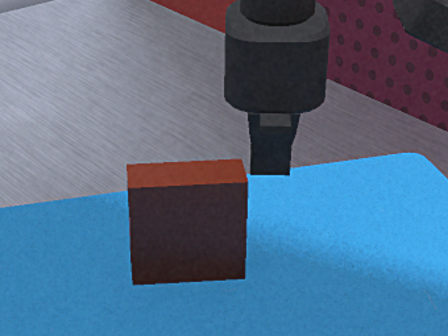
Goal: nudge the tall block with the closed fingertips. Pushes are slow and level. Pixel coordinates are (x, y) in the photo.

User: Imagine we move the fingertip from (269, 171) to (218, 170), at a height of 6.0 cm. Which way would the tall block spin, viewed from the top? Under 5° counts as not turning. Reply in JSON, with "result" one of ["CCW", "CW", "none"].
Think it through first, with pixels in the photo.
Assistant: In the photo, it goes mostly left.
The center of mass is at (186, 222). Projected to the push's height, it's at (186, 184).
The push's line passes above the center of mass.
Pushing left, above the center of mass, turns it counterclockwise.
Answer: {"result": "CCW"}
